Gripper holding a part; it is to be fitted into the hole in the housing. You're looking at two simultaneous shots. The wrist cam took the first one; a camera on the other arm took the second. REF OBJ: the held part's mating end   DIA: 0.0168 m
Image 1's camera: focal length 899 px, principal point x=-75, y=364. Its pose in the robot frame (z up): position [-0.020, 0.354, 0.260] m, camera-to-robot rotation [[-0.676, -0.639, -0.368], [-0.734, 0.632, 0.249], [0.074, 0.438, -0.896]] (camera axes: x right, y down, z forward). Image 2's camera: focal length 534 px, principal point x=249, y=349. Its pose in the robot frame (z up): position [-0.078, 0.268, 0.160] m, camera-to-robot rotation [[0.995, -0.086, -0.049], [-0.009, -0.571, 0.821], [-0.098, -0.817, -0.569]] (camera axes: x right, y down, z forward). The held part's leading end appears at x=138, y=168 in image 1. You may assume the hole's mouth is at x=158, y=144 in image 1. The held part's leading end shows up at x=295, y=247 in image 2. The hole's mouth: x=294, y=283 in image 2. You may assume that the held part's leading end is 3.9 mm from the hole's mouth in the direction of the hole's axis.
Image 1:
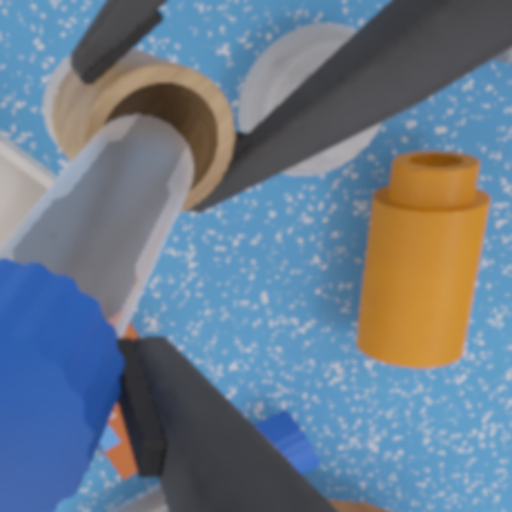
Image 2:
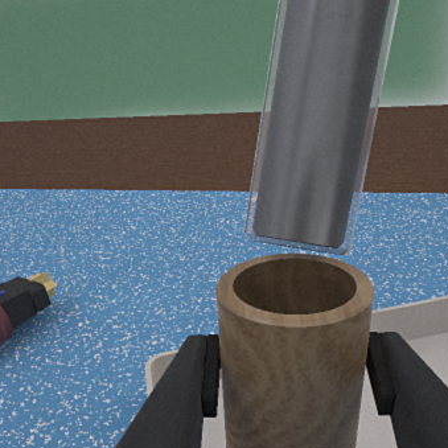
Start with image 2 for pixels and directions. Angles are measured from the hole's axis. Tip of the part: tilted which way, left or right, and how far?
8° to the left
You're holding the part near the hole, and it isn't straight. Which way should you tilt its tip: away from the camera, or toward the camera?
away
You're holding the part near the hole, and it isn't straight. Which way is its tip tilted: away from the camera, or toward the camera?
toward
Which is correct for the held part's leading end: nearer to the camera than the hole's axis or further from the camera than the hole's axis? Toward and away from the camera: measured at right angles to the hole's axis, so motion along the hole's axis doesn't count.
Further
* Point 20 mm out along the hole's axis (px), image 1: x=194, y=170
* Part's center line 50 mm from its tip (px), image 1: x=52, y=303
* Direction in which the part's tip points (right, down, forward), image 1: [0.38, -0.47, 0.80]
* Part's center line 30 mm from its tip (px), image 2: x=331, y=38
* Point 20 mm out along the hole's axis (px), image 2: x=298, y=147
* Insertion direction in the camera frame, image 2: [0.02, 0.83, 0.55]
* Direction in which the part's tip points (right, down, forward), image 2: [-0.16, 0.97, 0.21]
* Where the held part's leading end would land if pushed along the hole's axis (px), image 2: x=295, y=270
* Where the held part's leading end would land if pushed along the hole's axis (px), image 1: x=132, y=163
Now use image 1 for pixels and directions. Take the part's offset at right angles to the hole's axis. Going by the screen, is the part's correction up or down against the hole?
The correction is up on the screen.
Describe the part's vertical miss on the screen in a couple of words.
Too far down
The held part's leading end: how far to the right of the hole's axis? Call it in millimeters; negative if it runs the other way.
-3.8
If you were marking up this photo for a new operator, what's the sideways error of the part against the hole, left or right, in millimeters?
Left, 3.8 mm
